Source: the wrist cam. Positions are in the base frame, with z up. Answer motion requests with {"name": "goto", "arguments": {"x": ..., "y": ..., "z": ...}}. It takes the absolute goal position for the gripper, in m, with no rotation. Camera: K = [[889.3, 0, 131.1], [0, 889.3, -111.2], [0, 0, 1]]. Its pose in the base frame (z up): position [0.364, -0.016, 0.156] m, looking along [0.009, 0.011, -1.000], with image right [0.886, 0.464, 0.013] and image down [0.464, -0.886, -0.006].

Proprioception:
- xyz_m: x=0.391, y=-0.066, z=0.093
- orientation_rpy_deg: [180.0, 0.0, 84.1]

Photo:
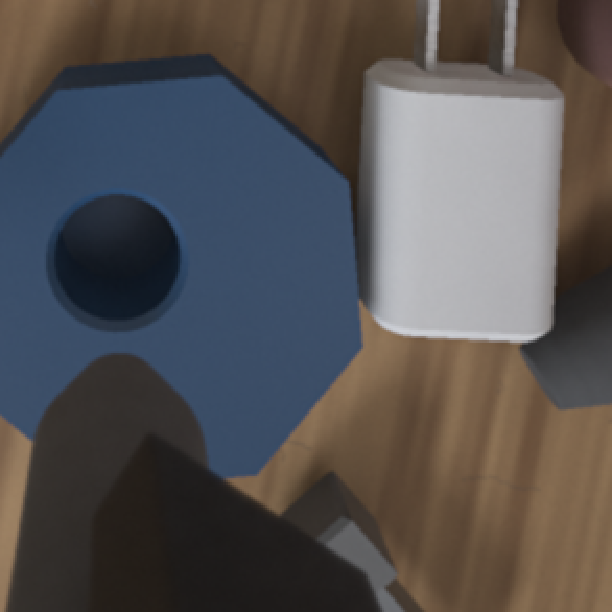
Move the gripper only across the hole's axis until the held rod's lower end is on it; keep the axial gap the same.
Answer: {"name": "goto", "arguments": {"x": 0.391, "y": -0.066, "z": 0.093}}
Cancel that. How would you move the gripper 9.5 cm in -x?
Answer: {"name": "goto", "arguments": {"x": 0.296, "y": -0.066, "z": 0.093}}
